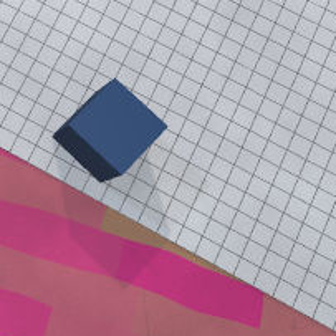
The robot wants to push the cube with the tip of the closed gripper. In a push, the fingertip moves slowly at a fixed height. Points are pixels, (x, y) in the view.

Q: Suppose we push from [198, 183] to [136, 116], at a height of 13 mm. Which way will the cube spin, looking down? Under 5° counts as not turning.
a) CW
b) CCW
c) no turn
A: b
